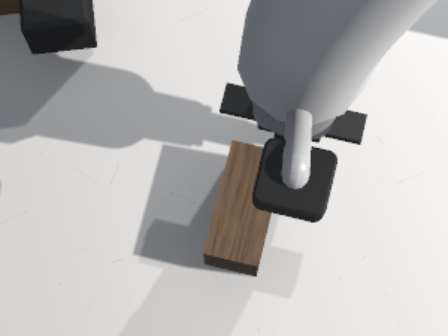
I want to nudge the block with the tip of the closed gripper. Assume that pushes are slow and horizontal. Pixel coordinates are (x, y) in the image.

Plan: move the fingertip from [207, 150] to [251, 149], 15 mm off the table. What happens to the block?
It slides, and turns clockwise by about 25° (seen from above).
